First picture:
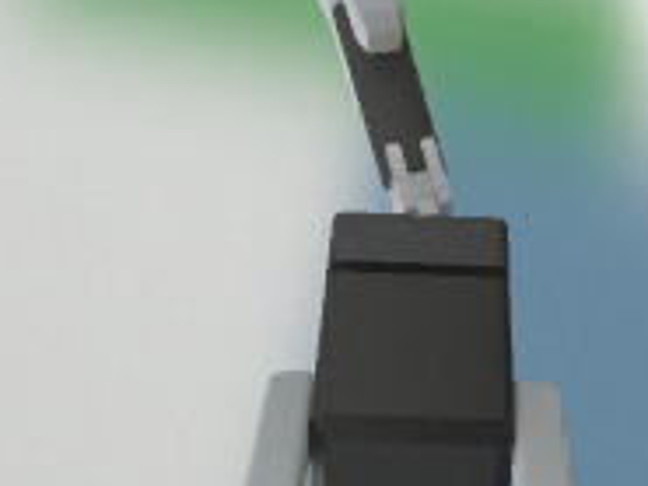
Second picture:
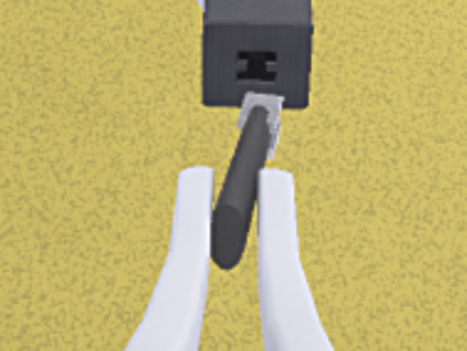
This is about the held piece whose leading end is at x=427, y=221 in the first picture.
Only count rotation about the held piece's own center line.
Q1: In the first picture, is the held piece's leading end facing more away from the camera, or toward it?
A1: toward
